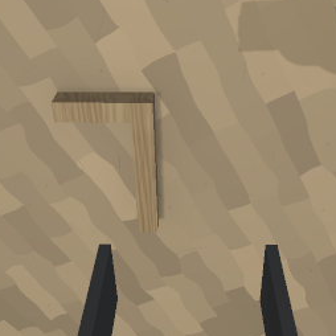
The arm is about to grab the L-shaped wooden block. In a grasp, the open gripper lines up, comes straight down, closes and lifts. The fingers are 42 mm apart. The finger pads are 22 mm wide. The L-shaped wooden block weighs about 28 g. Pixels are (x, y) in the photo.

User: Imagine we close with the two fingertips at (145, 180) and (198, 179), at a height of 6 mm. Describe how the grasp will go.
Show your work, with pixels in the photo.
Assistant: Way in: a finger hits the L-shaped wooden block at (140, 177).
Answer: A finger hits the L-shaped wooden block on the way in.
